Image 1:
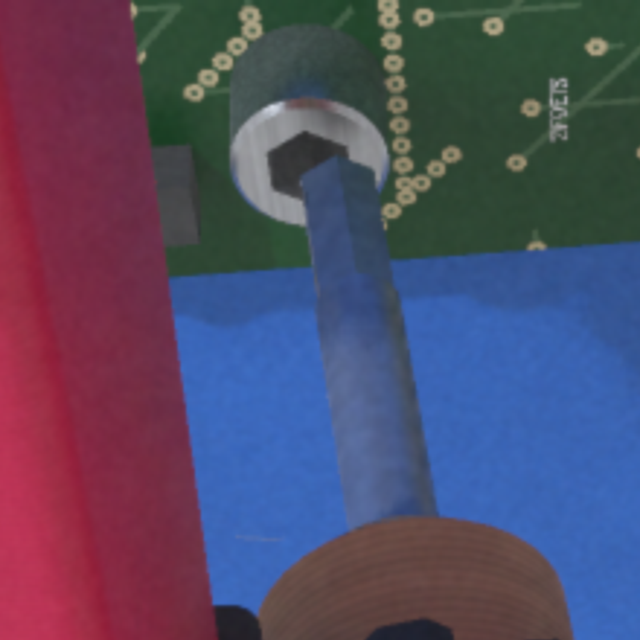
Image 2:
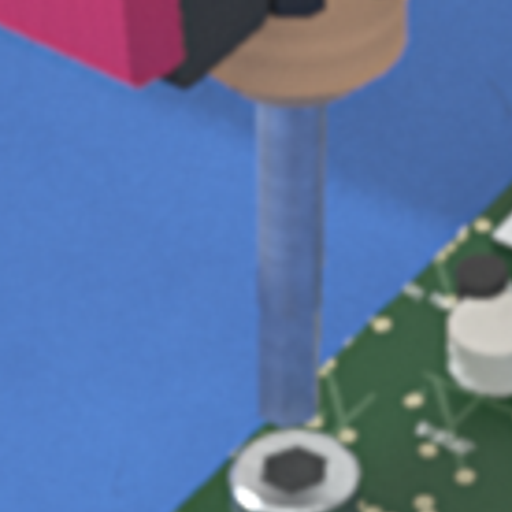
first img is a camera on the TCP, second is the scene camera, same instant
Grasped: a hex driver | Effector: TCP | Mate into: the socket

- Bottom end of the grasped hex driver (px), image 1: (337, 185)
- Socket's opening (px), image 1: (309, 168)
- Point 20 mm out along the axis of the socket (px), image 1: (314, 418)
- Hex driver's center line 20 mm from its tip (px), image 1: (379, 438)
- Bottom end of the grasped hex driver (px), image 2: (288, 412)
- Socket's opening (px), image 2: (294, 469)
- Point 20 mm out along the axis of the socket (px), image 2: (282, 258)
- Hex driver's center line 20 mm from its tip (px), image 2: (291, 186)
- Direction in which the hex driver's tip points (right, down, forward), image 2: [-0.01, 0.89, 0.46]
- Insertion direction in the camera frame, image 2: [0.04, 0.85, 0.53]
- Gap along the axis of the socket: 0.35 cm
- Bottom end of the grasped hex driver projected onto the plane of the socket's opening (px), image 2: (290, 448)
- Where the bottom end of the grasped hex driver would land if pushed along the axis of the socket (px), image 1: (336, 144)
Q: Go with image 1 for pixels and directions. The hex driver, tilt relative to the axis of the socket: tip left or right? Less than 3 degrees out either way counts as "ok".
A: Left
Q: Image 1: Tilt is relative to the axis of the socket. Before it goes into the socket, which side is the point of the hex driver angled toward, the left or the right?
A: It's angled toward the left.
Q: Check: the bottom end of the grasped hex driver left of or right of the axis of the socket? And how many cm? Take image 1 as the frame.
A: 0.16 cm right
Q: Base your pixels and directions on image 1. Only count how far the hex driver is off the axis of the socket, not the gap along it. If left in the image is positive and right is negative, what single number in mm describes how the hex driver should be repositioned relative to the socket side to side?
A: +1.6 mm
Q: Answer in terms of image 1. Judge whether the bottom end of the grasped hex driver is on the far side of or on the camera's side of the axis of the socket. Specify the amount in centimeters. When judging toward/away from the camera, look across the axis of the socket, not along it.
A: 0.17 cm to the camera's side
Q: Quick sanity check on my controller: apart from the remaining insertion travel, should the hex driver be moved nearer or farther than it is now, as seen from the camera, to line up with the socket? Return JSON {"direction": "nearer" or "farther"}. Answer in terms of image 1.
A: {"direction": "farther"}
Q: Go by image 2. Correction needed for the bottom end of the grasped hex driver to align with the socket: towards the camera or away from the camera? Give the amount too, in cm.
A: 0.24 cm towards
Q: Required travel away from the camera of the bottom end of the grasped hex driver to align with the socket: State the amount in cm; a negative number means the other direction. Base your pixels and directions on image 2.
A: -0.24
